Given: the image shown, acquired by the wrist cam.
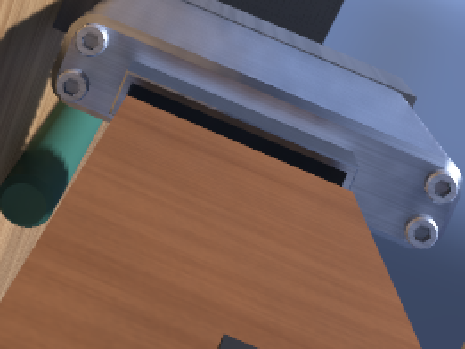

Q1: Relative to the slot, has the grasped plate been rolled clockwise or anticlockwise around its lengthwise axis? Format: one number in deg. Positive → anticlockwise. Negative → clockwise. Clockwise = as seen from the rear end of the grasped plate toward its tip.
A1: 0
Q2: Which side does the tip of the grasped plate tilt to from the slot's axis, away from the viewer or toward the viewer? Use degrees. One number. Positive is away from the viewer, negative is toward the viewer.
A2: 2
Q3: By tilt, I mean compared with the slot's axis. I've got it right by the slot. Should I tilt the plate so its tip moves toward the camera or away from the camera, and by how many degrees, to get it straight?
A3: Tip toward the camera, 2°
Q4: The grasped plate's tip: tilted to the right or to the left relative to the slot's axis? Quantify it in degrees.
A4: left, 1 degree
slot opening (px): (233, 141)
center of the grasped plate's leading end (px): (234, 156)
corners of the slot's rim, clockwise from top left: (131, 82), (347, 173), (335, 200), (120, 109)
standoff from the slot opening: 8.4 mm
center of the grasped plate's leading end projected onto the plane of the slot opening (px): (234, 141)
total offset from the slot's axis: 0.1 mm
